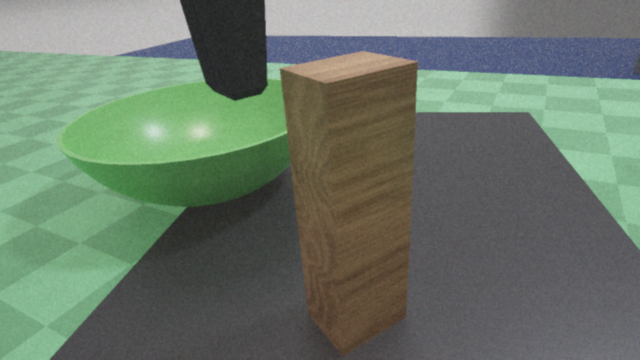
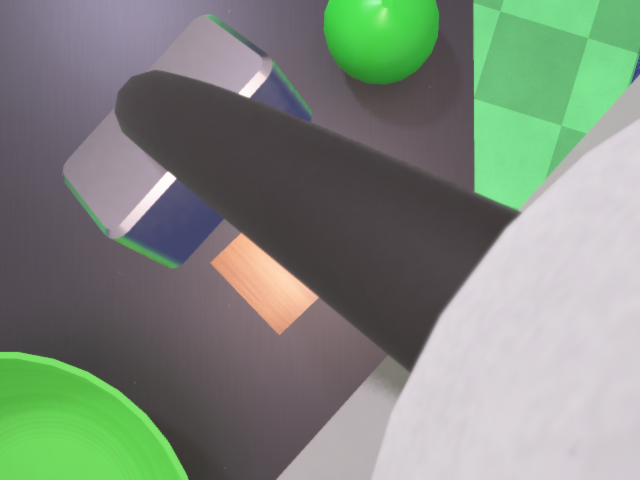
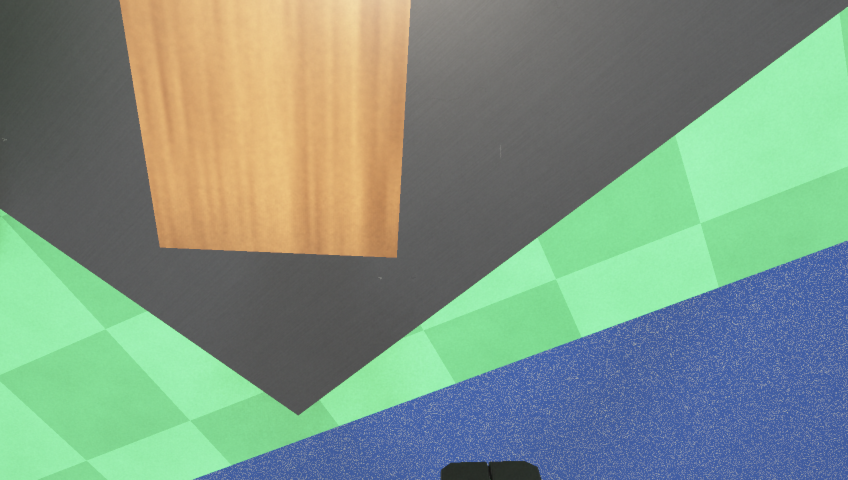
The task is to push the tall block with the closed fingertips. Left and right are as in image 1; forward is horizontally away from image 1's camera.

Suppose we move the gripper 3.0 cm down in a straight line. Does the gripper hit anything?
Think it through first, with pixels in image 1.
Path of the gripper's tip: (237, 92) to (257, 210)
Height above the table: 12.3 cm to 9.3 cm
Nothing is in the way.
Answer: No.
